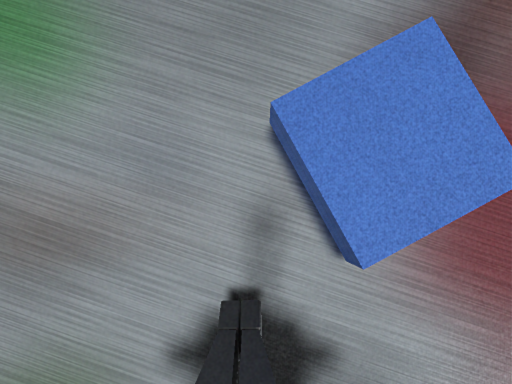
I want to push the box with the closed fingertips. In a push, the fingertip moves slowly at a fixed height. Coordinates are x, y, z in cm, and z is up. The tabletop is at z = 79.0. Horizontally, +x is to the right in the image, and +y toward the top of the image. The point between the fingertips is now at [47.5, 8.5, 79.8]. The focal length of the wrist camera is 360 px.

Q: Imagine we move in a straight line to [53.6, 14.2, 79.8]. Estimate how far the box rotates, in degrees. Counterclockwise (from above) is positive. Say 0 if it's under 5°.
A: 19

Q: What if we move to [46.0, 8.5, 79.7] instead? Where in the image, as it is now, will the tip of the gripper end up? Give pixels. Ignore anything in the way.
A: [205, 315]

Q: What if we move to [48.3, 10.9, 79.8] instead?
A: [260, 256]
